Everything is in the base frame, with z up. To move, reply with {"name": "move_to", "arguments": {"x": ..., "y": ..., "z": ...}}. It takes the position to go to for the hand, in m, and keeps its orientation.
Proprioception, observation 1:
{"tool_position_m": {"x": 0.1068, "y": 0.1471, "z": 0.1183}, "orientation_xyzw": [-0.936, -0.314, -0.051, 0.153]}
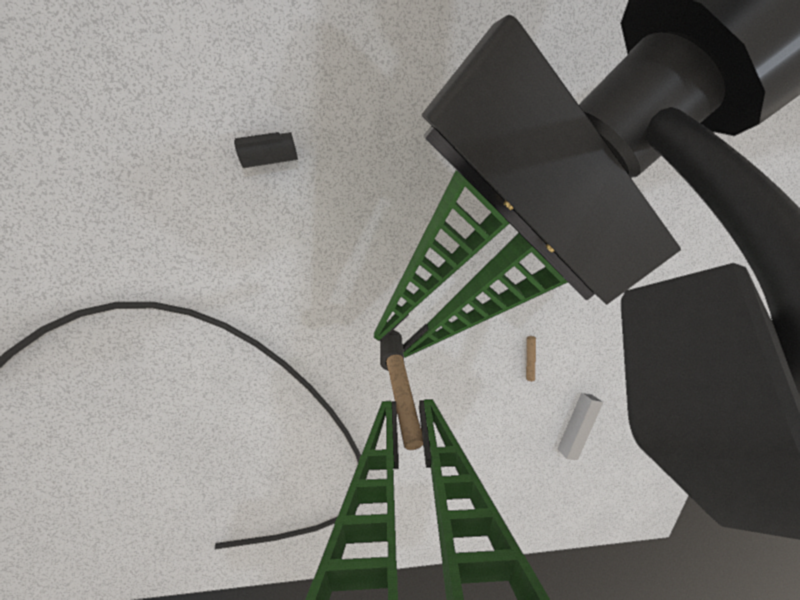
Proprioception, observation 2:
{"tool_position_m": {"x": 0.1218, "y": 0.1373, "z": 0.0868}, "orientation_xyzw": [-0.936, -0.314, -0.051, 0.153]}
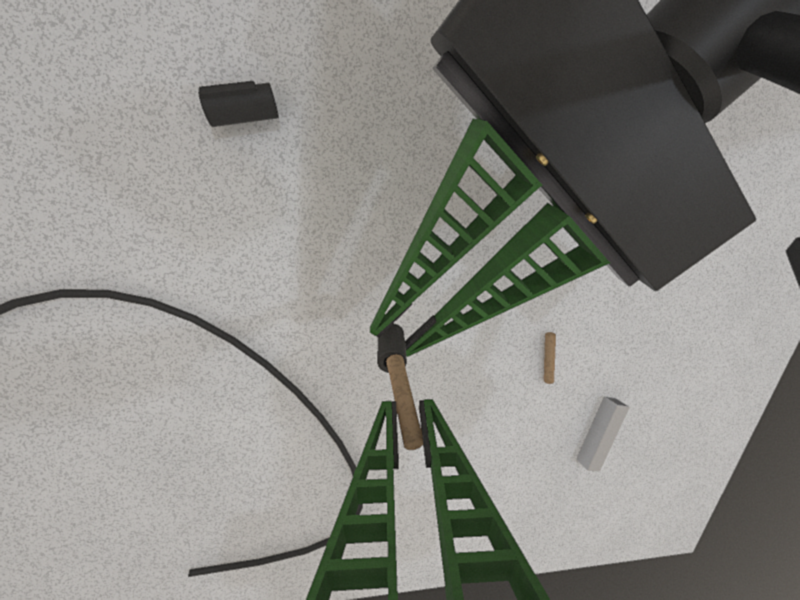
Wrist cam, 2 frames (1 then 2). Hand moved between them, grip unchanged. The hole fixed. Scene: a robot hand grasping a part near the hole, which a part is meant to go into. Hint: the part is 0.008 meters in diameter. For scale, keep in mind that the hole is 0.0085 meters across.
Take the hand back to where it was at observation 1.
{"name": "move_to", "arguments": {"x": 0.1068, "y": 0.1471, "z": 0.1183}}
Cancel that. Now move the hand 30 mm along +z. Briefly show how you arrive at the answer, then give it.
Now at {"x": 0.1218, "y": 0.1373, "z": 0.0868}
Move by {"x": 0.0000, "y": 0.0000, "z": 0.0300}
x: 0.1218 + 0.0000 = 0.1218
y: 0.1373 + 0.0000 = 0.1373
z: 0.0868 + 0.0300 = 0.1168
=> {"name": "move_to", "arguments": {"x": 0.1218, "y": 0.1373, "z": 0.1168}}
